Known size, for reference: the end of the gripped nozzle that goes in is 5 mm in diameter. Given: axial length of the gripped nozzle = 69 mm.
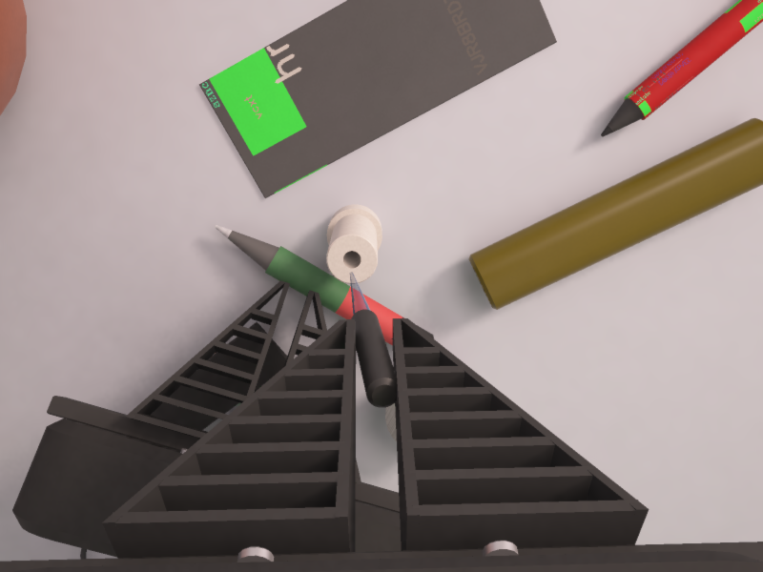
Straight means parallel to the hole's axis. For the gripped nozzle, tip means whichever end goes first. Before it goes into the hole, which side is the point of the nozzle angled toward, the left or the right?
It's angled toward the left.

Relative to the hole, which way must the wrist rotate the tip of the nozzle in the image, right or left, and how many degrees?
Right, 6.7 degrees

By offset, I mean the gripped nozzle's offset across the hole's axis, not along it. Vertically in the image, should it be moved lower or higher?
Higher

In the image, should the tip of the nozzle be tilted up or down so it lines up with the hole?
down
